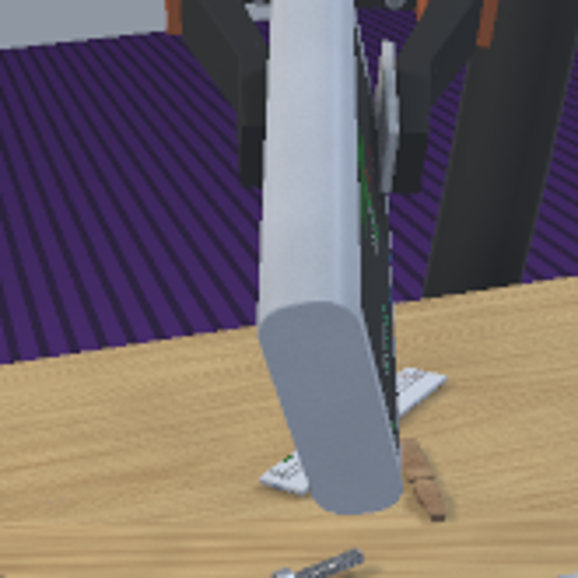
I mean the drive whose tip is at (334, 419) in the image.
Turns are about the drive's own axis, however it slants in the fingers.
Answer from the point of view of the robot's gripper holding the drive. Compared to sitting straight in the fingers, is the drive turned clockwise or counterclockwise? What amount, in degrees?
16° clockwise
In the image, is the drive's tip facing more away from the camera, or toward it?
Toward
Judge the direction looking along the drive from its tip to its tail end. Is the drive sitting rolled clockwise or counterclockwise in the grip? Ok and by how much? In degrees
16° counterclockwise
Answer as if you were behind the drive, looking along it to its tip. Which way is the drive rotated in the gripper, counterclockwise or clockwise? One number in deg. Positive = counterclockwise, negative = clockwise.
-16
